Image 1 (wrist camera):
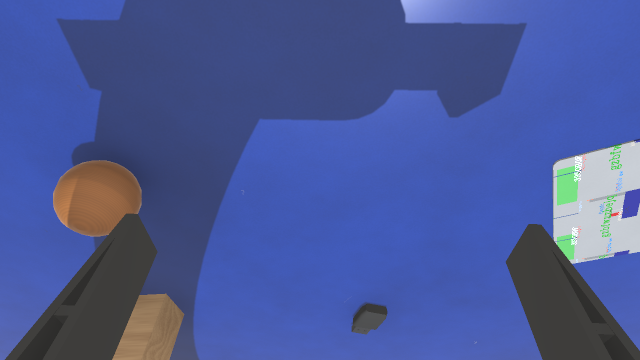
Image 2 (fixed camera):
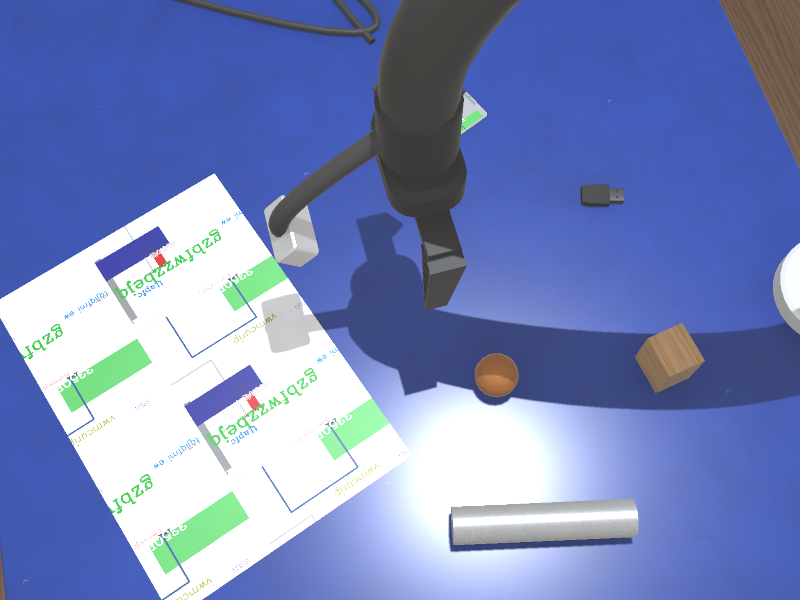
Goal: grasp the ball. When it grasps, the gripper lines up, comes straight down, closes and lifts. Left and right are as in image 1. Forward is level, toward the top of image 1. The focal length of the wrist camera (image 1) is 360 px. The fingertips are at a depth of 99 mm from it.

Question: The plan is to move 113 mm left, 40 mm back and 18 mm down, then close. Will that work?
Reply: No
